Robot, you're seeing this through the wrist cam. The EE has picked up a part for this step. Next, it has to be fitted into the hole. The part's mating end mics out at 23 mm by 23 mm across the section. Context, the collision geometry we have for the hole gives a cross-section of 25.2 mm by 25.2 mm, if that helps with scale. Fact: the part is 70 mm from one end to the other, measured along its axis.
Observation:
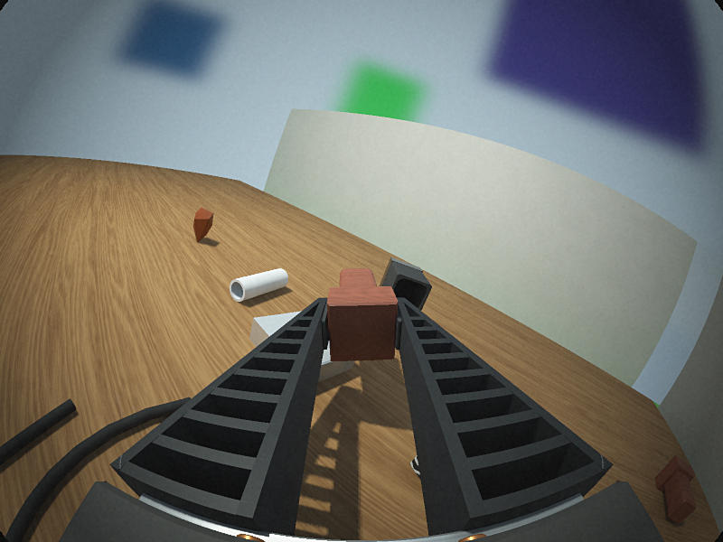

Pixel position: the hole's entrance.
(408, 296)
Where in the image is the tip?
(356, 283)
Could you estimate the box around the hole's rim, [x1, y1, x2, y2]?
[387, 277, 429, 315]
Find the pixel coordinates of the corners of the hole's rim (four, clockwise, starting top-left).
(399, 277), (429, 287), (416, 315), (387, 305)
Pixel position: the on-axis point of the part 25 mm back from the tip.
(358, 297)
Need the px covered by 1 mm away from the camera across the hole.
1.2
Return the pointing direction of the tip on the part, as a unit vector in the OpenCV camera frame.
[-0.06, -0.30, 0.95]
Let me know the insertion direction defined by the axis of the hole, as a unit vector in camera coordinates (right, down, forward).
[0.00, -0.29, 0.96]
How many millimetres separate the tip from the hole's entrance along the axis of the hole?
13 mm
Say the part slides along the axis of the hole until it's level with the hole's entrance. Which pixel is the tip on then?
(356, 277)
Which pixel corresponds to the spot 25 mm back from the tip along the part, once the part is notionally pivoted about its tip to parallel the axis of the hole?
(355, 297)
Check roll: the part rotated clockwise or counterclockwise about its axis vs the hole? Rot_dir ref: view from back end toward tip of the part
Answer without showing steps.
counterclockwise
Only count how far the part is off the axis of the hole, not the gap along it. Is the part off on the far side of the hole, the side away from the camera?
No
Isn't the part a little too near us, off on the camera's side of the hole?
Yes
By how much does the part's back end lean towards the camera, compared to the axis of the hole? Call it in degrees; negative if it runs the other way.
-1
